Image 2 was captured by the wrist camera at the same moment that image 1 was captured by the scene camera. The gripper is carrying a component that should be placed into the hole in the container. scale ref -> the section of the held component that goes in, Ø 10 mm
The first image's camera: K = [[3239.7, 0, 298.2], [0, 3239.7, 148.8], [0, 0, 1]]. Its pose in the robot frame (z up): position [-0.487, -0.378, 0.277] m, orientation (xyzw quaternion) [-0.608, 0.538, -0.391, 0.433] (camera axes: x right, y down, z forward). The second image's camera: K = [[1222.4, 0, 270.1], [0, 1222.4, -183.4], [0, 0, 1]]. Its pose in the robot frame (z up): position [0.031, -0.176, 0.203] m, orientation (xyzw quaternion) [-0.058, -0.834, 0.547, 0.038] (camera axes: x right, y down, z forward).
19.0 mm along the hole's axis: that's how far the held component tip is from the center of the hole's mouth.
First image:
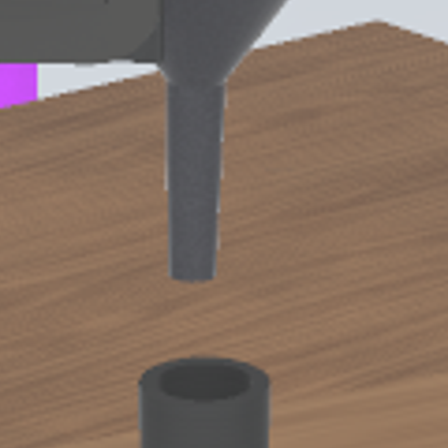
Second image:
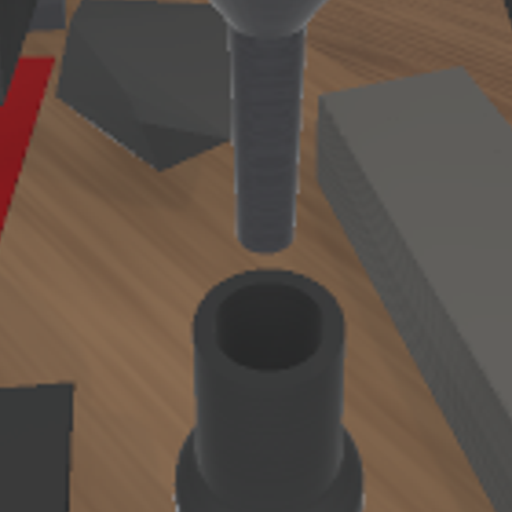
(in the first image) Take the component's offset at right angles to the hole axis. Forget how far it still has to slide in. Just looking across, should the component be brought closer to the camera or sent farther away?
closer

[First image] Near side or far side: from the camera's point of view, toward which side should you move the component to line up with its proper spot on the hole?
Near side

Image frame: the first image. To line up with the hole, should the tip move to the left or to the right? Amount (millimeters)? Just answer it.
2 mm right
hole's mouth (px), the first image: (204, 381)
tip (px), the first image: (192, 273)
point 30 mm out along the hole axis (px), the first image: (204, 213)
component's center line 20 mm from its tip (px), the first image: (194, 160)
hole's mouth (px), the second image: (269, 325)
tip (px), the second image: (265, 233)
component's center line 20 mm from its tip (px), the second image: (266, 111)
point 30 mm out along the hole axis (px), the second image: (268, 157)
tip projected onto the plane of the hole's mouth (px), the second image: (265, 337)
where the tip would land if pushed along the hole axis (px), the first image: (192, 379)

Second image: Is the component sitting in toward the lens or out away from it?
in

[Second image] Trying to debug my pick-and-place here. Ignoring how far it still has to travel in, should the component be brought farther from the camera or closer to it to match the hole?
Farther
